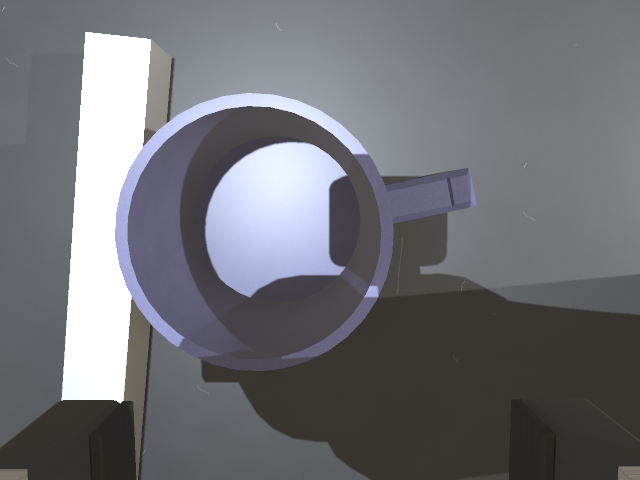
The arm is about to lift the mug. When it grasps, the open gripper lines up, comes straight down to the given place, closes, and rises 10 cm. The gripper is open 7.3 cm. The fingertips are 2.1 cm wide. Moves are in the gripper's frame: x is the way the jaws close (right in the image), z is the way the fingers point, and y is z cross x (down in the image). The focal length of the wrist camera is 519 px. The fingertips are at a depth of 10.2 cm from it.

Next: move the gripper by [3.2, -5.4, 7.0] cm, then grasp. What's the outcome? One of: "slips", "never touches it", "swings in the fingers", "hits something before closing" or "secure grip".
secure grip
